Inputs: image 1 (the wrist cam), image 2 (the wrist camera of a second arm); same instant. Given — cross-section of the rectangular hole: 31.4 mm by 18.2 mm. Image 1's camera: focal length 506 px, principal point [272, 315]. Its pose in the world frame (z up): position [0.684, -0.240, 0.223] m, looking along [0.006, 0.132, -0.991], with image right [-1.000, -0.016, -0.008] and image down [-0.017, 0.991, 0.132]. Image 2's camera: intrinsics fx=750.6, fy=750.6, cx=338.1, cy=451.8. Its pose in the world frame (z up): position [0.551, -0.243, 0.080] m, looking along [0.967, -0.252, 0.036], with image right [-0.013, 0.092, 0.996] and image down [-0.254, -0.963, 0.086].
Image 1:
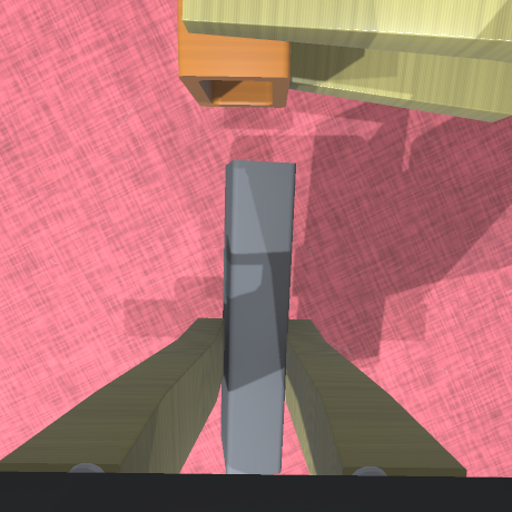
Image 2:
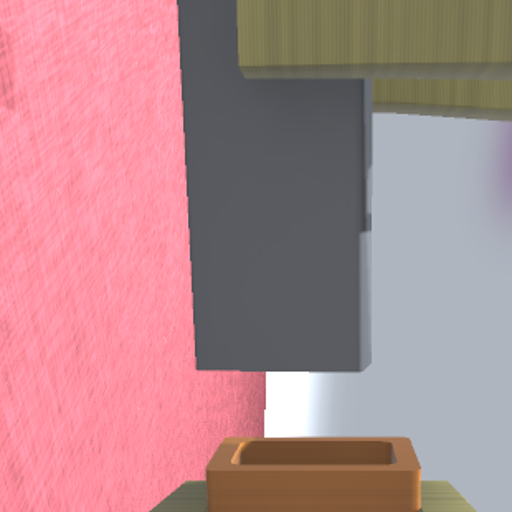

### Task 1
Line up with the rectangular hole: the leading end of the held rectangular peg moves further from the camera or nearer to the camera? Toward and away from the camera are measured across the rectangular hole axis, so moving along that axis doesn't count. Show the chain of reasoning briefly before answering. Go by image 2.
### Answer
Image 2: tip at [286, 365], rectangular hole at [315, 452]
Image 1: tip at [258, 164], rectangular hole at [239, 94]
Let g be the gap along the axis, d the offset away from image 2's camera, and s the offset to the right in image 2
s ≈ -5.2 mm
In image 2 it looks 16.0 mm out along the axis: 0.97 g + 0.25 d = 16.0
In image 1 it looks 5.4 mm across the axis (right is positive): -0.99 d - 0.11 s = 5.4
Solving: g = 17.8 mm, d = -4.9 mm
Answer: further

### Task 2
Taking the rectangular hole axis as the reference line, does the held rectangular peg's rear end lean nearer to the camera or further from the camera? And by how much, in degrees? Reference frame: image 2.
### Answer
further, 1°

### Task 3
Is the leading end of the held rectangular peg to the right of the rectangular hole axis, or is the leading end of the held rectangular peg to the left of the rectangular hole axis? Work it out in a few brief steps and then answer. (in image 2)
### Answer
Tip at [286, 365], rectangular hole at [315, 452]
Gap along the axis ≈ 17.9 mm
Pushed straight in, it lands at [288, 459]
Its miss has a component of 26.8 px to the left
Scale that way ≈ 5.15 px/mm
Offset = 26.8 / 5.15 = 5.2 mm
Answer: left

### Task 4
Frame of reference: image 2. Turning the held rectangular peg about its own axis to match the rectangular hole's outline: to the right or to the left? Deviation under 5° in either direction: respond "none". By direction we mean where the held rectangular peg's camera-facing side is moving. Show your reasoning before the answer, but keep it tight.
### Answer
Across its tip, its midline runs from [208, 365] to [367, 366]
Matched to the rectangular hole, that would run from [205, 366] to [367, 365]
So it's rolled about 9° to the left
Answer: right

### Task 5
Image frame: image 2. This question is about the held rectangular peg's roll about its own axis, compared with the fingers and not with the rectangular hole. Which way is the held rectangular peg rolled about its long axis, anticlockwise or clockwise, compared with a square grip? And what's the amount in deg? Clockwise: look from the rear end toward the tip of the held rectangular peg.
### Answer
clockwise, 9°

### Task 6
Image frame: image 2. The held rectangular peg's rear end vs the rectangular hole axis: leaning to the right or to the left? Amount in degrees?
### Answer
0°
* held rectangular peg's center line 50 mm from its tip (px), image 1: [252, 332]
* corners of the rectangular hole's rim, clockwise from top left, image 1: [197, 79], [273, 81], [272, 105], [212, 104]
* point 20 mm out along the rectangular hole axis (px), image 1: [239, 170]
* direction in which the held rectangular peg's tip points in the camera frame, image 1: [0.04, -0.97, -0.23]
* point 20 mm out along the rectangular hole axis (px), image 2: [314, 351]
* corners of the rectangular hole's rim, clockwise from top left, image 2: [241, 441], [391, 441], [398, 464], [229, 464]
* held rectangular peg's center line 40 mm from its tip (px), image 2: [281, 134]
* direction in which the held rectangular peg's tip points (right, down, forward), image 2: [0.01, 0.97, 0.23]
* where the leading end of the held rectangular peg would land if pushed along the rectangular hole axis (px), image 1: [258, 97]
